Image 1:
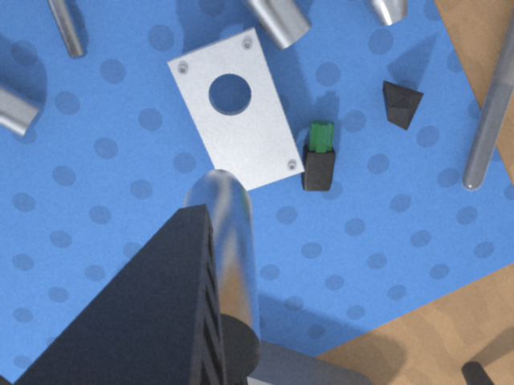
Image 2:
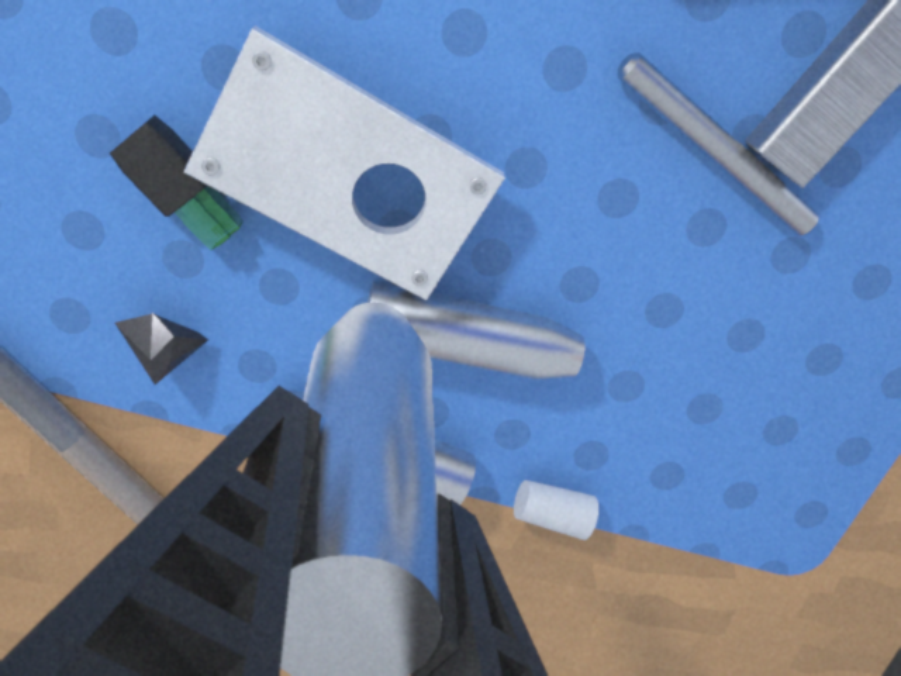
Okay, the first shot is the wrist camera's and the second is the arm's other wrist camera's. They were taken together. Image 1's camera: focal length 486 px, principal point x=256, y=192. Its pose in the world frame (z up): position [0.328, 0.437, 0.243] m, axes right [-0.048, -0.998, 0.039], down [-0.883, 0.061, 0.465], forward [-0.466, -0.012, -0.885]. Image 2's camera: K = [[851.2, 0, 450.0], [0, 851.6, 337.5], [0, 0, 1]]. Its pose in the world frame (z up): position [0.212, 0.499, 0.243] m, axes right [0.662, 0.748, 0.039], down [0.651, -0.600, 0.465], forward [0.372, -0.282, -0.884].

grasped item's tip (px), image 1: x=219, y=188
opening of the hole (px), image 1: x=230, y=95
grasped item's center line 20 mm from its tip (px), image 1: x=216, y=222
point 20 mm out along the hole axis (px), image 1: x=229, y=108
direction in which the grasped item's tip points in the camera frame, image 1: [-0.04, -0.46, 0.88]
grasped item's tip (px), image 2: x=374, y=336
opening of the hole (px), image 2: x=389, y=199
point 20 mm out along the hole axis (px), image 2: x=387, y=225
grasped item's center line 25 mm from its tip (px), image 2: x=368, y=412
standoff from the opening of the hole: 89.1 mm
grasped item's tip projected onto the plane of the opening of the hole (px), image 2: x=387, y=183
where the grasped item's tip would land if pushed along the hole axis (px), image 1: x=224, y=102

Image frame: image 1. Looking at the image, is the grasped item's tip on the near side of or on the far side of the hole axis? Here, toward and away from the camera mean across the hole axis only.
far side
